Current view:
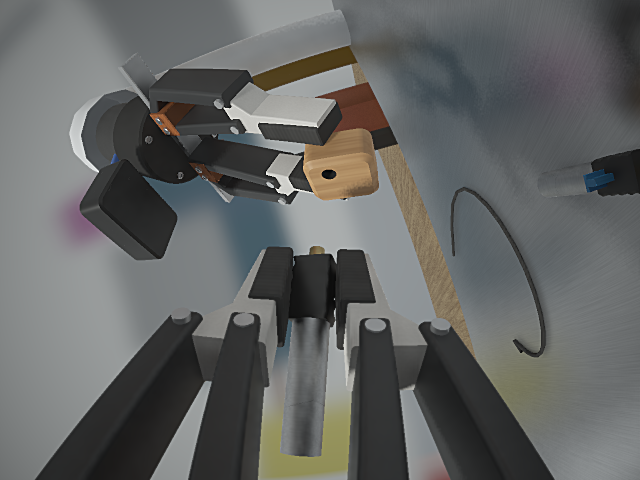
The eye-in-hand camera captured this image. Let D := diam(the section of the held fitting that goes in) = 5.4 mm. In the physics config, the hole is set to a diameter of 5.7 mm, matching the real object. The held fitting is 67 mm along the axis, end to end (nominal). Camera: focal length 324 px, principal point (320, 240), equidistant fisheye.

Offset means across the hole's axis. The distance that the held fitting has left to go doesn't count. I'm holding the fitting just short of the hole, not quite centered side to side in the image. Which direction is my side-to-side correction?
Rightward.
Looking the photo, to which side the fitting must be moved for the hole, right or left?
Right
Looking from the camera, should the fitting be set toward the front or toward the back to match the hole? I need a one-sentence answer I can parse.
It should be set toward the front.
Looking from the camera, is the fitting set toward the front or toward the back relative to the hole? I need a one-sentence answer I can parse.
It is set toward the back.
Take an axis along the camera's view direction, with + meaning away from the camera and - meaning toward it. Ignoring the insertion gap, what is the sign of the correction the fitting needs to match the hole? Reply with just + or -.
-
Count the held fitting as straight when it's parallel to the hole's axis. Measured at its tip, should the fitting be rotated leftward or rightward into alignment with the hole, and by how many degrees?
Leftward, 2.0°
